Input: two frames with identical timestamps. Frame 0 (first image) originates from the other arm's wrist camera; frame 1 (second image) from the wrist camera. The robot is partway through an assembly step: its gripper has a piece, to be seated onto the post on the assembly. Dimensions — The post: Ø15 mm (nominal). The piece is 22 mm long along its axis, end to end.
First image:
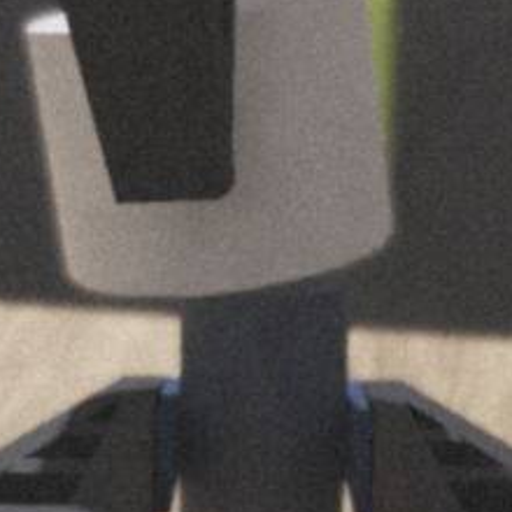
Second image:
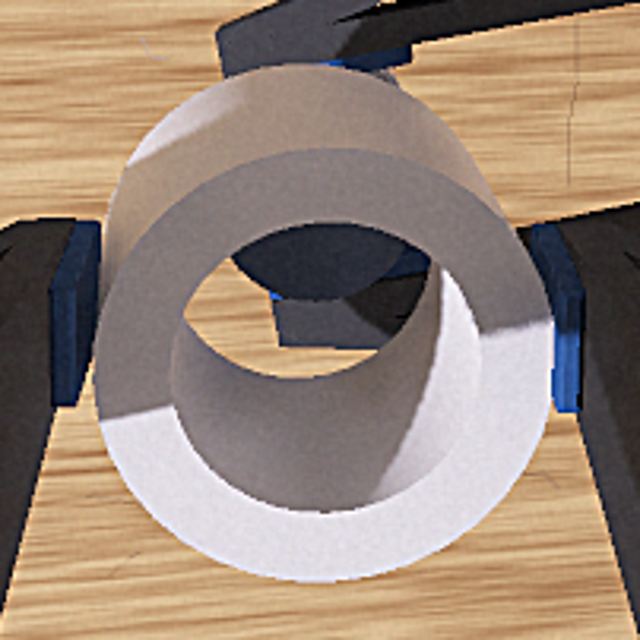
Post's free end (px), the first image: (265, 276)
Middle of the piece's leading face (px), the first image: (230, 246)
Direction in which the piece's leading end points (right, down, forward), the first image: [0.13, 0.96, 0.24]
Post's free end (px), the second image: (313, 202)
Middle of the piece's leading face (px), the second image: (299, 253)
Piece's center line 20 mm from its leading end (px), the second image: (324, 360)
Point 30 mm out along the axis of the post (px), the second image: (315, 293)
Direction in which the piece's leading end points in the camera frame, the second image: [-0.07, -0.22, 0.97]
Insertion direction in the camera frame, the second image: [0.01, -0.08, 1.00]
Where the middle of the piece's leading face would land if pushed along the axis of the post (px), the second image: (300, 247)
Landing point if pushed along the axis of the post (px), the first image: (230, 271)
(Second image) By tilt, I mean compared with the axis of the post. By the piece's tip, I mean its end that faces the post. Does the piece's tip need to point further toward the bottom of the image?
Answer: Yes
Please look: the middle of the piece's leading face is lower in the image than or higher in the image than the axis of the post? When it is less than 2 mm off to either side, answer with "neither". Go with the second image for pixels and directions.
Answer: Lower
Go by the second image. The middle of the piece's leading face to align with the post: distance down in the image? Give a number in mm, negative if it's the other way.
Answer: -3.4
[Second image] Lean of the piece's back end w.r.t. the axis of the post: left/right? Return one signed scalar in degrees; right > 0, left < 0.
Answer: 5
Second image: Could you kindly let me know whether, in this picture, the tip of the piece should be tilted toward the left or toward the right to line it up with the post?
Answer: The tip should be tilted toward the right.
